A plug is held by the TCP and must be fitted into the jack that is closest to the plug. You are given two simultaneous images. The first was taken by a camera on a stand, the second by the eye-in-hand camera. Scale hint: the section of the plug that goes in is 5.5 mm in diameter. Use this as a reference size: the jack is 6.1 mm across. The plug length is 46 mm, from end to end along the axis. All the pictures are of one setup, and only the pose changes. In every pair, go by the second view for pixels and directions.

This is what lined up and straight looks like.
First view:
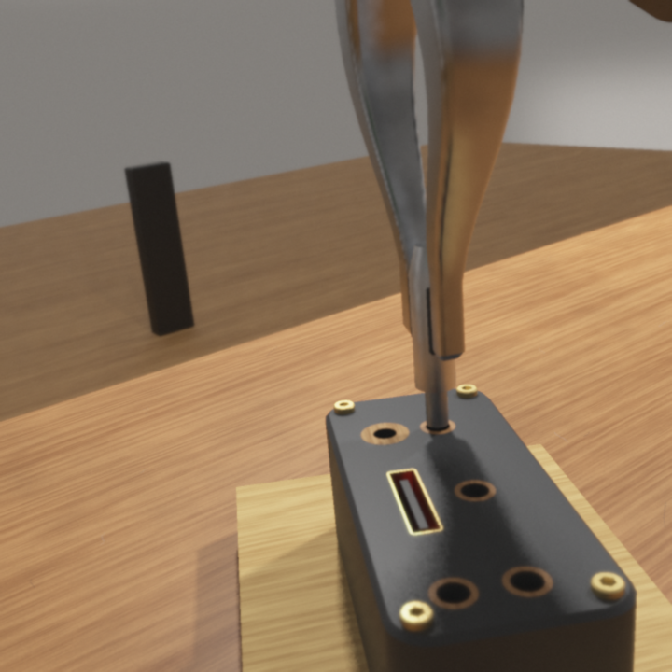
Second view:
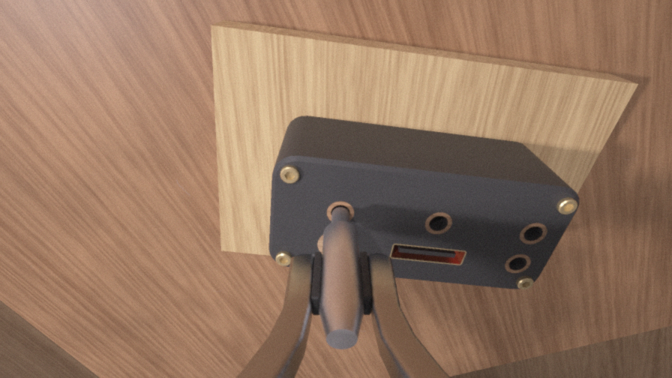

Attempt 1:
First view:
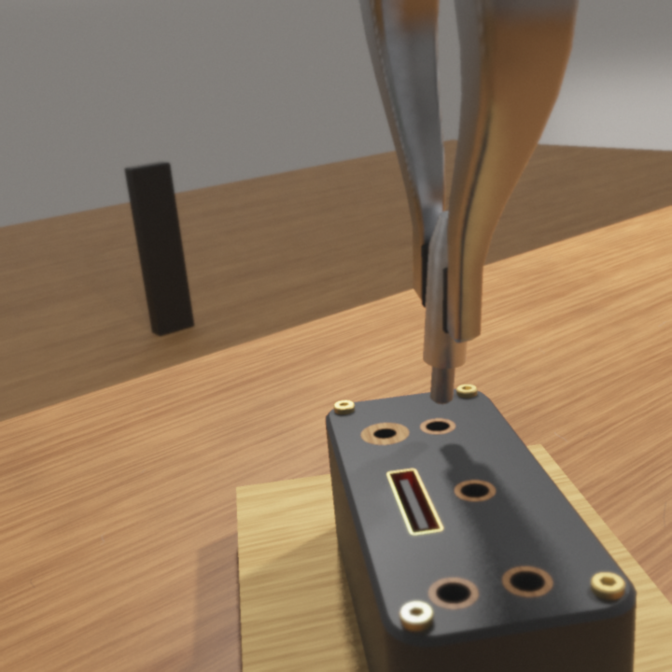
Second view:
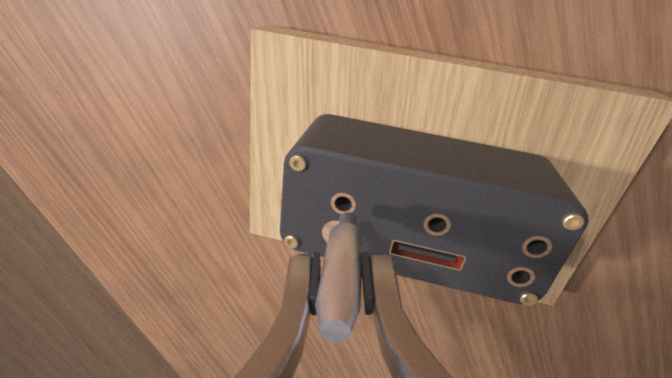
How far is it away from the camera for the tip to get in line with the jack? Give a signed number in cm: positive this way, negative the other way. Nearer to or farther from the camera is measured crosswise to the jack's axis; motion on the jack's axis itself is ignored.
0.09
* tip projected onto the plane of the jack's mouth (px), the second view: (352, 204)

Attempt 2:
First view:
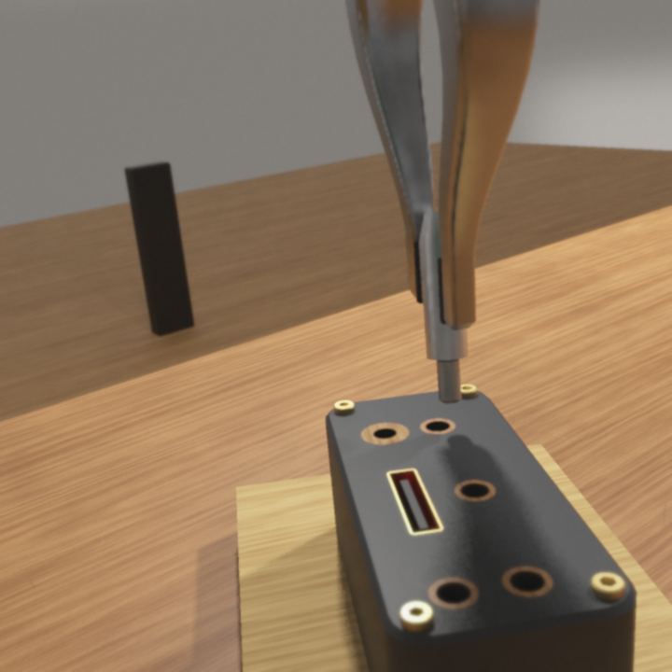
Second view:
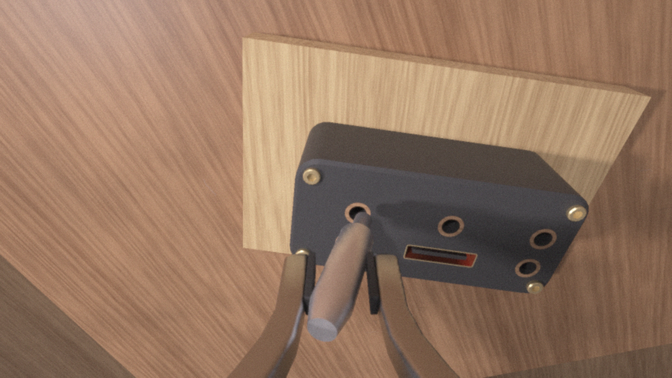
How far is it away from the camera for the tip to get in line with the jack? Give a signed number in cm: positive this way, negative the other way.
0.27
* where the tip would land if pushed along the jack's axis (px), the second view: (363, 206)

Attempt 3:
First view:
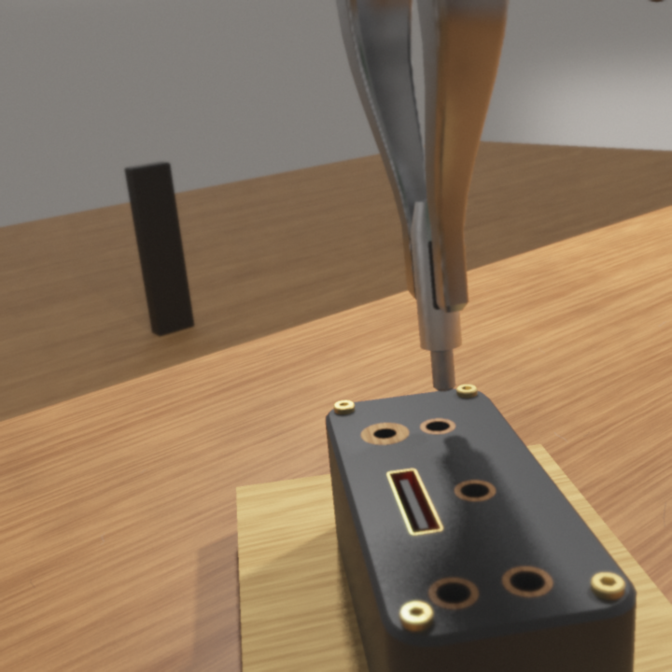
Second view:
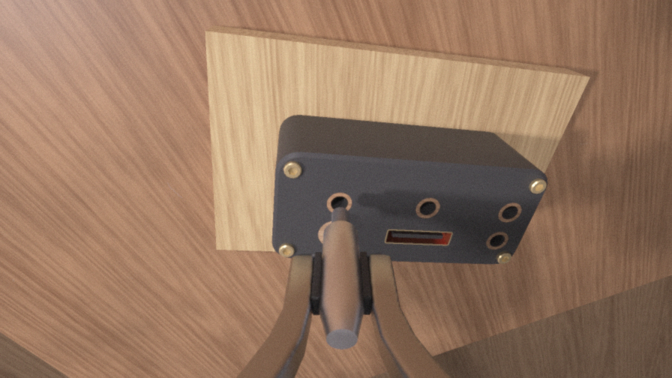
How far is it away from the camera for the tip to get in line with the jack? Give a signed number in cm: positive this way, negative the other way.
0.26
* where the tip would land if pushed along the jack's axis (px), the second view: (337, 197)
